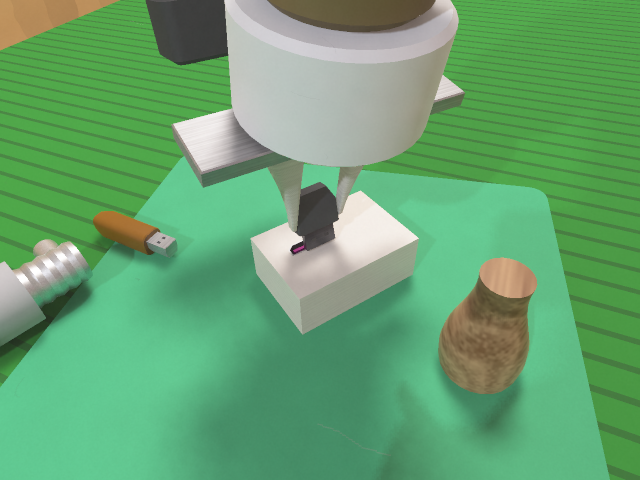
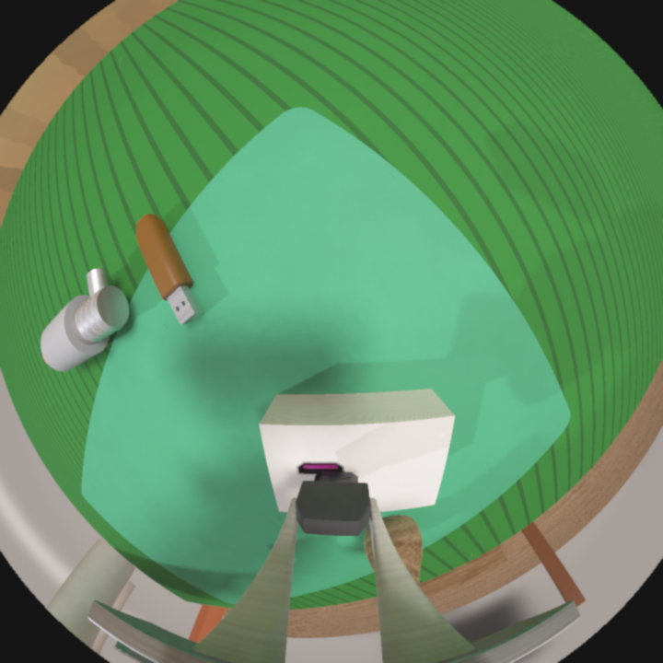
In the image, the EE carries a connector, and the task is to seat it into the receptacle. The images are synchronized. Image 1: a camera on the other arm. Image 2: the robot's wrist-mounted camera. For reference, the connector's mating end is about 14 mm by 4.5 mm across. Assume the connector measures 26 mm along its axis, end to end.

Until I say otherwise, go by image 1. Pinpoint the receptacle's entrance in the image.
[305, 244]

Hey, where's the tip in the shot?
[319, 242]

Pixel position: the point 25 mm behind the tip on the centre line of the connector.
[309, 191]

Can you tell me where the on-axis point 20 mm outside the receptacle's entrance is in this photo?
[302, 208]

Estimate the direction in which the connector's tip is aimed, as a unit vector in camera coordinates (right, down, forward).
[0.17, 0.83, 0.54]

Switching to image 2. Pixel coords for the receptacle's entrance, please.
[320, 468]

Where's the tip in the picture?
[336, 476]

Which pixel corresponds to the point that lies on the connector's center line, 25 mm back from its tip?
[331, 525]

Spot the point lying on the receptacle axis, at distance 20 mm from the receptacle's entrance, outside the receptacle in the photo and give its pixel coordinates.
[314, 514]

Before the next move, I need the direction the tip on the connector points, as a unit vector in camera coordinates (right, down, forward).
[0.06, 0.04, 1.00]

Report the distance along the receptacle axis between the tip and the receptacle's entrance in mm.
1 mm

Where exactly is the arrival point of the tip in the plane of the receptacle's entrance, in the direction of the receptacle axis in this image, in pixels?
[336, 475]

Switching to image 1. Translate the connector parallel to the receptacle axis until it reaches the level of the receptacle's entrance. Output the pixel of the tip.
[319, 244]

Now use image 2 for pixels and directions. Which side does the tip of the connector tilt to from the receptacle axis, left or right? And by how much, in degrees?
right, 3°

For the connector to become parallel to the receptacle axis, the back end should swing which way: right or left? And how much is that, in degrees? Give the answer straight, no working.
right, 3°

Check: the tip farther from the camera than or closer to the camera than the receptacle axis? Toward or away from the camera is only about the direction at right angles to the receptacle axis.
farther

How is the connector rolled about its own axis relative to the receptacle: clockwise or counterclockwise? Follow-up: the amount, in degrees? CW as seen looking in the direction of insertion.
clockwise, 2°

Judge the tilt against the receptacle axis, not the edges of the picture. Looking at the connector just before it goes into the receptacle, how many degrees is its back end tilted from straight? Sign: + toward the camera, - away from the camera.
+12°

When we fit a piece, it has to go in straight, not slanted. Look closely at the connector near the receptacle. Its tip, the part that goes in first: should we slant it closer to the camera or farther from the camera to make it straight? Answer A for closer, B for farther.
A
